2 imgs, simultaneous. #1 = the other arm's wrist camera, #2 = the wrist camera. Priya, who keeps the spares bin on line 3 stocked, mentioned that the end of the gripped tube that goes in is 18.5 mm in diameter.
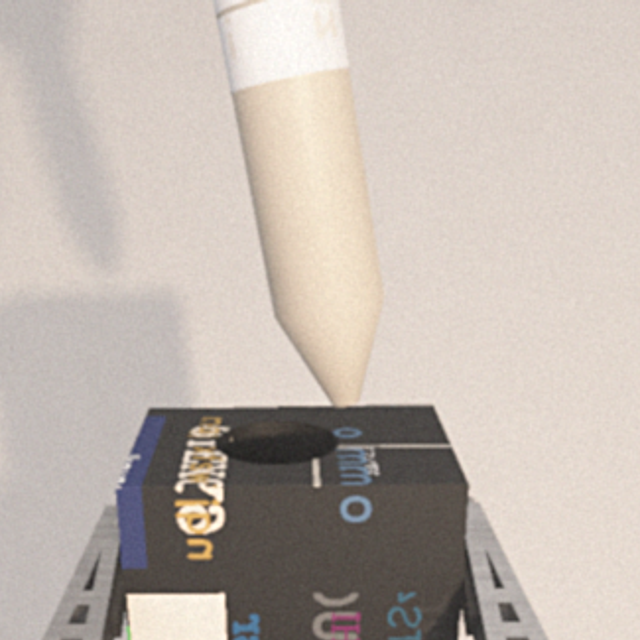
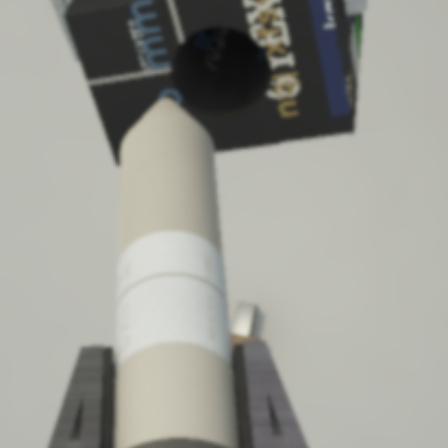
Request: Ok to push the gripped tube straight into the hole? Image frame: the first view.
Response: No. Swing the gripped tube's tail end 10° right and 4° towards the camera, pivoting on its tip. Move the gripped tube 11.7 mm left and 3.1 mm towards the camera. Then slide it straight in.

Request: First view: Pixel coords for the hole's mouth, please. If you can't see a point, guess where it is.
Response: [276, 441]

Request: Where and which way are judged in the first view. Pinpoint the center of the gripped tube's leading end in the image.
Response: [345, 402]

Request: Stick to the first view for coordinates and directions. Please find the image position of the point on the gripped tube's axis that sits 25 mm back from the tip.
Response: [320, 255]

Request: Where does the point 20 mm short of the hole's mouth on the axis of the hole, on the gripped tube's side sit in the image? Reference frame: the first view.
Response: [275, 326]

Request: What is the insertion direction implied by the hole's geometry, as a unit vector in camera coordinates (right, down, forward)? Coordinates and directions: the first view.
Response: [0.02, 0.93, 0.38]

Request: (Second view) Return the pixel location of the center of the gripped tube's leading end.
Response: [166, 108]

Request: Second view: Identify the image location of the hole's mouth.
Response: [221, 73]

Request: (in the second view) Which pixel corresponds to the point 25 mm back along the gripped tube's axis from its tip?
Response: [168, 179]

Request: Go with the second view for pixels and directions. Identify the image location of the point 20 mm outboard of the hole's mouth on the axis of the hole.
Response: [207, 124]

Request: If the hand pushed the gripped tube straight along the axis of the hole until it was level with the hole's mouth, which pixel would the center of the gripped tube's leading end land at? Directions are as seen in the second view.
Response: [170, 93]

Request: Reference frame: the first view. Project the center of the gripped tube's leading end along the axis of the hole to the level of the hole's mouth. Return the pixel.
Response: [345, 435]

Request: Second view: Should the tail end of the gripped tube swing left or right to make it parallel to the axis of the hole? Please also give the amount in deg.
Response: 11° left

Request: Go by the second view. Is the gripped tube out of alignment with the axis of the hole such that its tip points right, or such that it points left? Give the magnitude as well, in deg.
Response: 11° left
